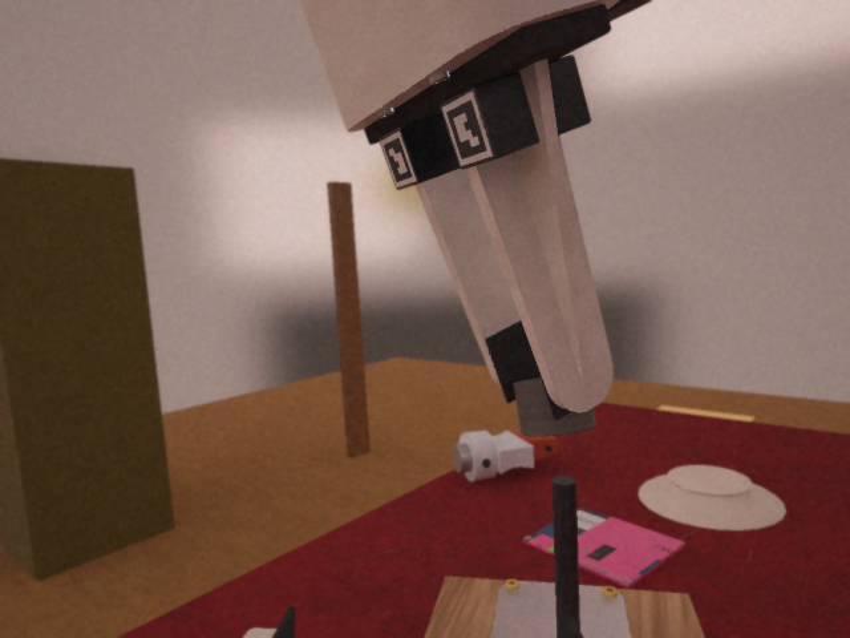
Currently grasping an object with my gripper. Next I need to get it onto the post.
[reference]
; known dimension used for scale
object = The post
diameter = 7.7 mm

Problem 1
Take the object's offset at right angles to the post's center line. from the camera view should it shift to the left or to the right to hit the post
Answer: to the right

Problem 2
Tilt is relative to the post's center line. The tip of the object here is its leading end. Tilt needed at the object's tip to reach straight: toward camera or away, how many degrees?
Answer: Away, 9°

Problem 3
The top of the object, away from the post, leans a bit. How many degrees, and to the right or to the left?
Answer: 7° to the left
